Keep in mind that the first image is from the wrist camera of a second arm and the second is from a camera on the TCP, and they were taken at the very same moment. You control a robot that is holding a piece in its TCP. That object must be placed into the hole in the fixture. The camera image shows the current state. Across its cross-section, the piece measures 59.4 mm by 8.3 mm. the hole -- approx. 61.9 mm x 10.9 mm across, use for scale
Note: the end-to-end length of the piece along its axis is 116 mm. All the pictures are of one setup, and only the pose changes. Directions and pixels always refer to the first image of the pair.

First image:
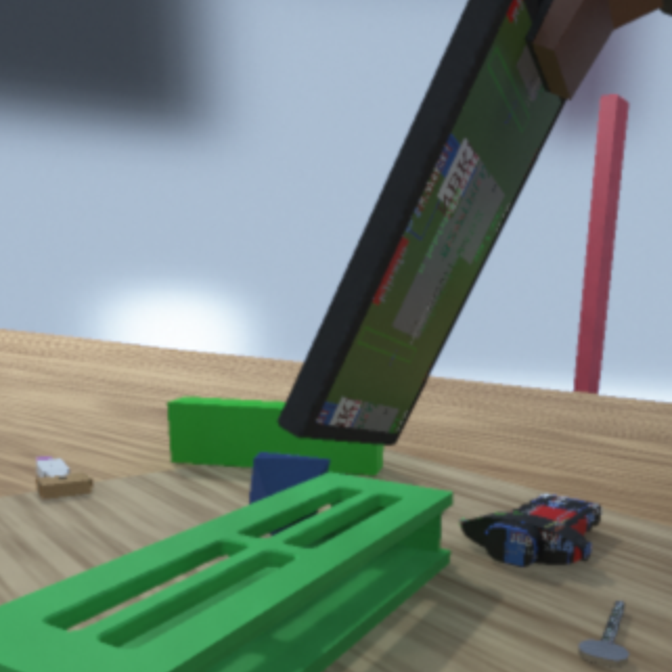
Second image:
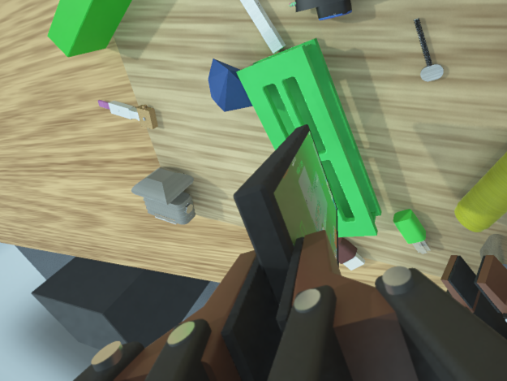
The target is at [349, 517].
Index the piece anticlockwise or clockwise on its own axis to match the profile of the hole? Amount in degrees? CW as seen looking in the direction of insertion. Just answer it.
0°
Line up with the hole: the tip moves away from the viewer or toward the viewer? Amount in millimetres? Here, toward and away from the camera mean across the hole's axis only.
27 mm away
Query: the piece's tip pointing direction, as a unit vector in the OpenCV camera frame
[-0.44, 0.87, 0.21]

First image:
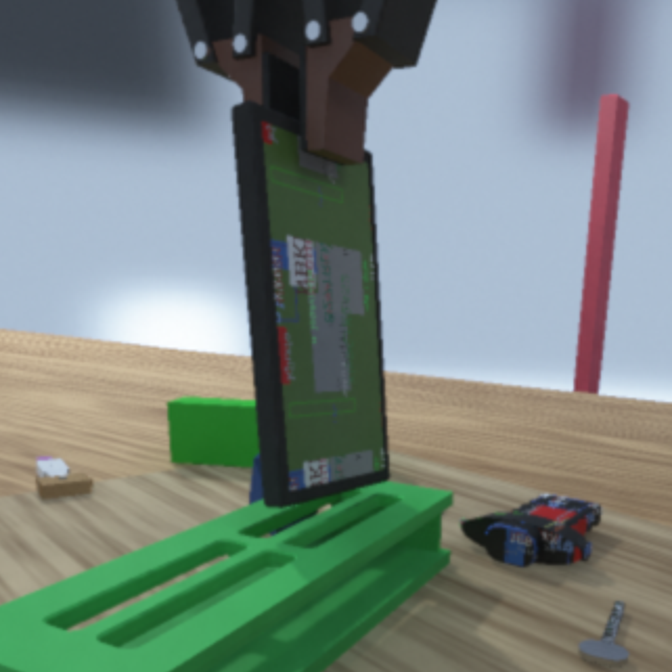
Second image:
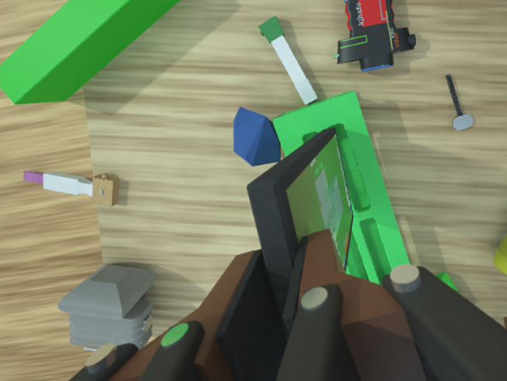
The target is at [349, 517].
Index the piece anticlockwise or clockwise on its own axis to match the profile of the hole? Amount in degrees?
6° anticlockwise
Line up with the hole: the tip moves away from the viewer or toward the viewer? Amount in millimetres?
5 mm toward
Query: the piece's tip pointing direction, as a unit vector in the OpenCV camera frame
[0.05, 0.99, 0.15]
